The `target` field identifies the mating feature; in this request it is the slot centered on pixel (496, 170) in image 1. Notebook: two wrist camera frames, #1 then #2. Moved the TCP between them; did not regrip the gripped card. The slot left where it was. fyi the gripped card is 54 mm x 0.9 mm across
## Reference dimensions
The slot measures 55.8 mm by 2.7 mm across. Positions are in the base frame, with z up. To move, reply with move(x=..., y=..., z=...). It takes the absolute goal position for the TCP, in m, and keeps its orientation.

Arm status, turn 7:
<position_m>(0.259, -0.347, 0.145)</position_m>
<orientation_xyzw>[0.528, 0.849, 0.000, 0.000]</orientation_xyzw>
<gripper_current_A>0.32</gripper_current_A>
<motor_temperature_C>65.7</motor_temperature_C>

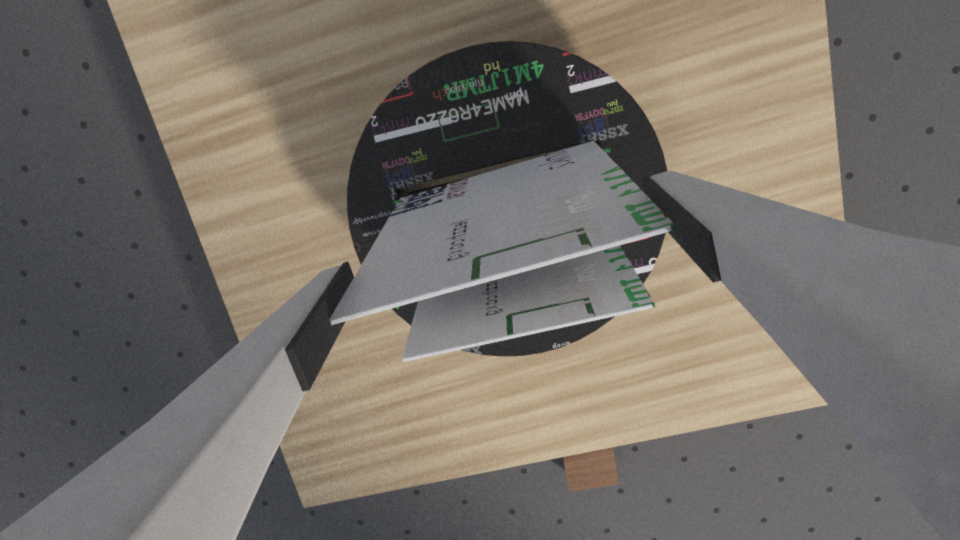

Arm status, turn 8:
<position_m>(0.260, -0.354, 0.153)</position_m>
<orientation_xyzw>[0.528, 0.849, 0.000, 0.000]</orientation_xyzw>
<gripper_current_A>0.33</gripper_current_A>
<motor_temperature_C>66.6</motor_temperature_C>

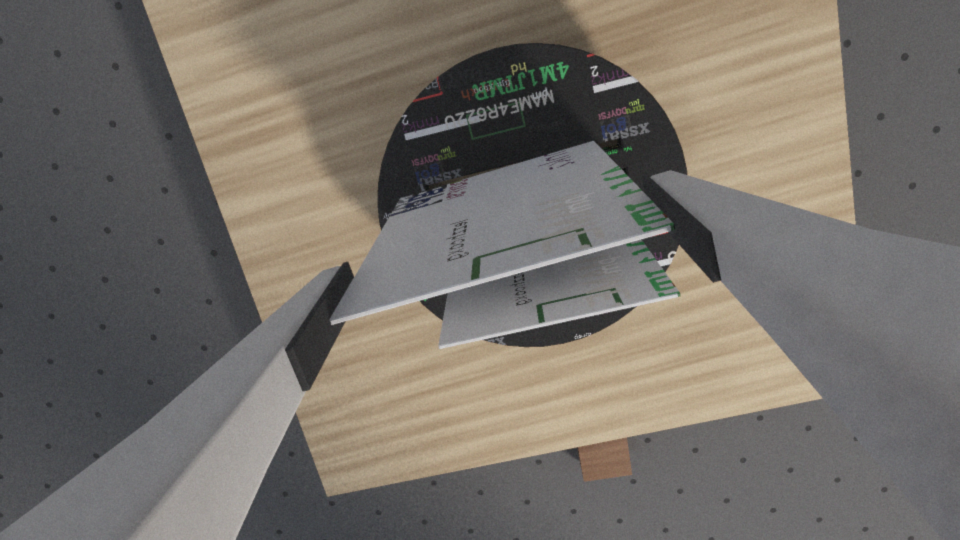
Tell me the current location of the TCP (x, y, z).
(0.260, -0.354, 0.153)
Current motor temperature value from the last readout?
66.6 C
